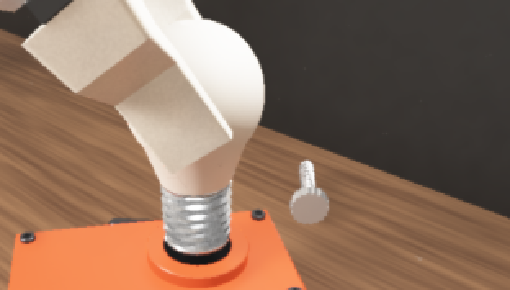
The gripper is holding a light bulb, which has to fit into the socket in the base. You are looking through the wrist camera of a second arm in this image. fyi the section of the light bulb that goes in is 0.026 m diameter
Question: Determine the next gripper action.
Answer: Swing the light bulb's top 2.2° right, pivoting on its leading end. Then push it straight in.
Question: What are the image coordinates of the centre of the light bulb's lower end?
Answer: x=197, y=236
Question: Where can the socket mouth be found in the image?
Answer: x=197, y=243
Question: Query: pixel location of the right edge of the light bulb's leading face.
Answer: x=228, y=235
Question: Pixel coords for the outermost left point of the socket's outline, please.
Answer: x=163, y=243
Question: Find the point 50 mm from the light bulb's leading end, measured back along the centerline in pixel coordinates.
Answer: x=193, y=110
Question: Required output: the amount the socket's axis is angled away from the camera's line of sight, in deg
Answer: 52.6°
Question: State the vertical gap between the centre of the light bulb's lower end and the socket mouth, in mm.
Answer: 3.7 mm
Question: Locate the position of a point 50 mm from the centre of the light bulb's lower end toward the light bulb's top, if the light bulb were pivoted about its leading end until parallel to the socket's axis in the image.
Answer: x=199, y=112
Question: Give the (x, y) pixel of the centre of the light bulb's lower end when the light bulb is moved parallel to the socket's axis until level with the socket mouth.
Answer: x=197, y=243
